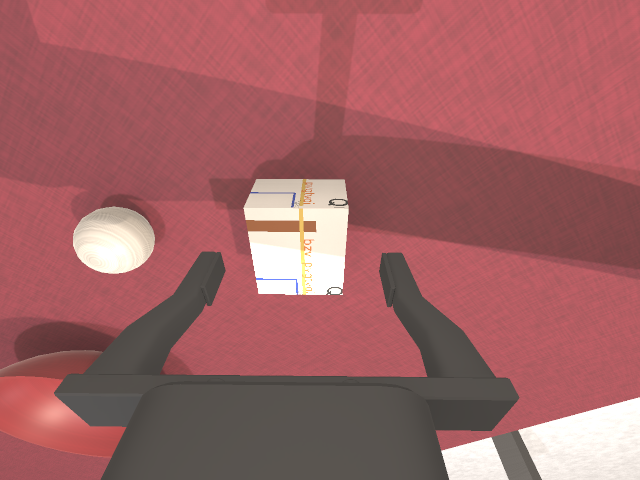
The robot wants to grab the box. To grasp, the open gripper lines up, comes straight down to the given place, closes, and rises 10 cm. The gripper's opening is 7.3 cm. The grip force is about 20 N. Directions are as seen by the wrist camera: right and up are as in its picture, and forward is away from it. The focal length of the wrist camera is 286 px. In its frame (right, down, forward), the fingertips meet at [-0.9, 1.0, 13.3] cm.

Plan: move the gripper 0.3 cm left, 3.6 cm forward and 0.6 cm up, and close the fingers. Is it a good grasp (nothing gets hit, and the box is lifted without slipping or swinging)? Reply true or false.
true
